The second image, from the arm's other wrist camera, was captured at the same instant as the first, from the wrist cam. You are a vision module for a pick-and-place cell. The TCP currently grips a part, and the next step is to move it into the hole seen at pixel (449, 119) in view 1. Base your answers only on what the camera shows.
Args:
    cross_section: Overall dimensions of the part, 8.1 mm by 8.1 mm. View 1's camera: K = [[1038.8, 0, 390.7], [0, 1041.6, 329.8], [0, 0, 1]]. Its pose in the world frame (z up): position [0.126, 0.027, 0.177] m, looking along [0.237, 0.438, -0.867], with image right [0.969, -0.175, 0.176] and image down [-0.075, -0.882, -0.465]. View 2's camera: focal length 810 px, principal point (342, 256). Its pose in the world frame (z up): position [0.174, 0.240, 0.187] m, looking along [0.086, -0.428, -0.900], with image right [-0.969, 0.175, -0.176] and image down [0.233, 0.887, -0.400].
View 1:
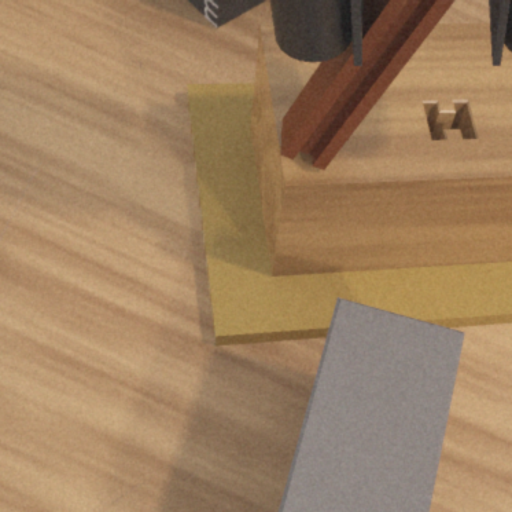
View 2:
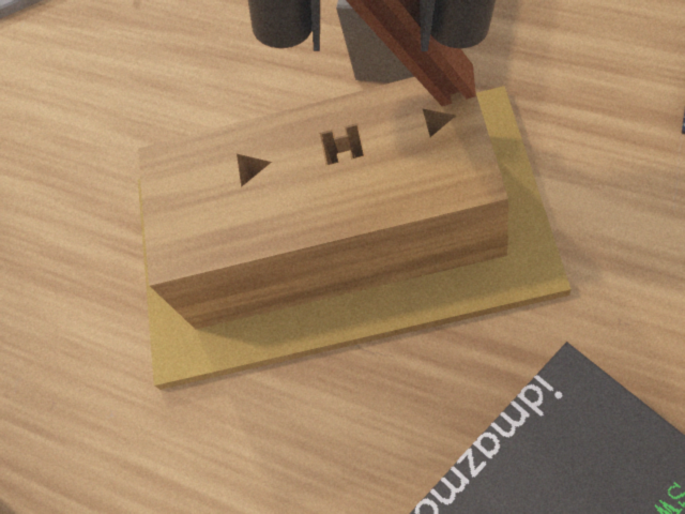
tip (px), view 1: (301, 146)
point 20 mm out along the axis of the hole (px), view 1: (477, 41)
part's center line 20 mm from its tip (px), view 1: (357, 69)
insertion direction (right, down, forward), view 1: [-0.18, 0.47, 0.87]
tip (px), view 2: (458, 87)
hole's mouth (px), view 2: (342, 144)
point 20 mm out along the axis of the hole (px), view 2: (324, 92)
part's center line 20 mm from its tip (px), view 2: (420, 41)
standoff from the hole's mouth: 2 mm
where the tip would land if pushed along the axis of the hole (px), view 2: (458, 91)
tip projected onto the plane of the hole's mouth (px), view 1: (300, 152)
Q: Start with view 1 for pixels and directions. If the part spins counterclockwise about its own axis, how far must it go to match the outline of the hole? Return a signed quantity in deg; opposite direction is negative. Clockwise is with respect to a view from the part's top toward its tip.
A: 10
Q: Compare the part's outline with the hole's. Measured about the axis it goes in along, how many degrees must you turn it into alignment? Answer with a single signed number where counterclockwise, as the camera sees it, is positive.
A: +10 degrees
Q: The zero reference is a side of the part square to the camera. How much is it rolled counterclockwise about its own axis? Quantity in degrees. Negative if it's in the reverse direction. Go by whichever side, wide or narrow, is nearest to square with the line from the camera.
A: 25
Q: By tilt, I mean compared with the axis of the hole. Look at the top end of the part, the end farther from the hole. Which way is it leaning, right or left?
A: Right
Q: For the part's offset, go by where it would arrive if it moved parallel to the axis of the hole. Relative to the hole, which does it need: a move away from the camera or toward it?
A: away
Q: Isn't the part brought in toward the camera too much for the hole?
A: Yes
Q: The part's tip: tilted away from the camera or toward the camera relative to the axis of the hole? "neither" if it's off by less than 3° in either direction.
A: toward
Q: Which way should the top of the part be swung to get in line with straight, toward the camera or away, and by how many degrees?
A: Toward the camera, 8°
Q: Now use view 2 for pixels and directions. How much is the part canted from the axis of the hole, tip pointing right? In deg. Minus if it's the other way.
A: 20
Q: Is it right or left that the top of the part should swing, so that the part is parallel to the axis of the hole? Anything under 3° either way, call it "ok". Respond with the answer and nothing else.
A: right
